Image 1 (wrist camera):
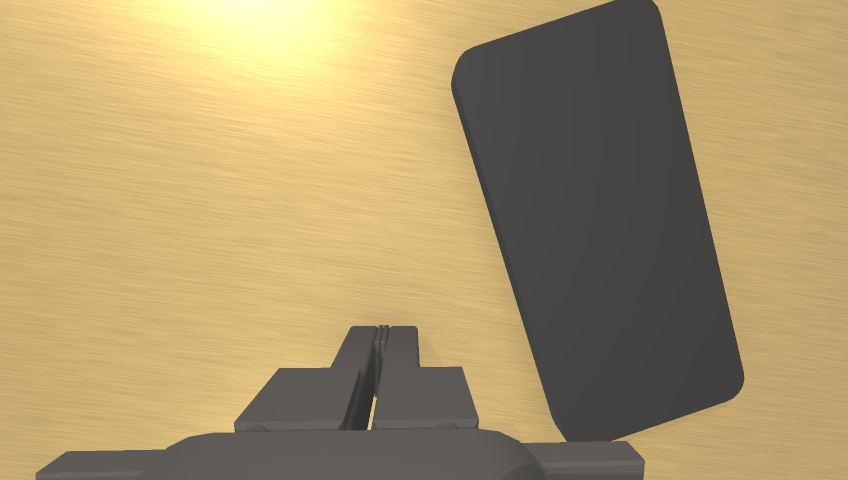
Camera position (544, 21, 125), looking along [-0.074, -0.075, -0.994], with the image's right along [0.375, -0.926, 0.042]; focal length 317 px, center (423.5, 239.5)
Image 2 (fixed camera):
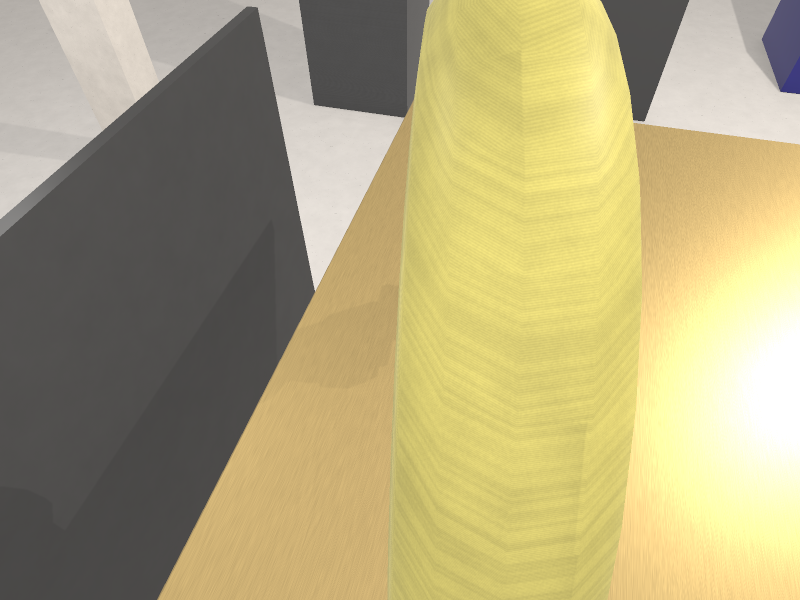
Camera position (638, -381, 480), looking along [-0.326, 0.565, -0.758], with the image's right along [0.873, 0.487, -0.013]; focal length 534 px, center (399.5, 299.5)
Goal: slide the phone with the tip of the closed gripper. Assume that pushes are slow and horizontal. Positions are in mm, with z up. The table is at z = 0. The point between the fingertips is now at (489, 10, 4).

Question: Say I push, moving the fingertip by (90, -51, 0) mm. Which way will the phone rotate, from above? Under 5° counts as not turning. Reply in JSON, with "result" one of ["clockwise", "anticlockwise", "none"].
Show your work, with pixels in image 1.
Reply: The push goes from (384, 349) to (593, 186).
In image 1, it goes mostly right.
The center of mass is at (601, 236).
The push's line passes above the center of mass.
Pushing right, above the center of mass, turns it clockwise.
Answer: {"result": "clockwise"}

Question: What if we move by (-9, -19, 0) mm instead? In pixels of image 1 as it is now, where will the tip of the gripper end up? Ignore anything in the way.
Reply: (419, 385)

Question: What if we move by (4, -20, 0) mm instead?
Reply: (434, 356)
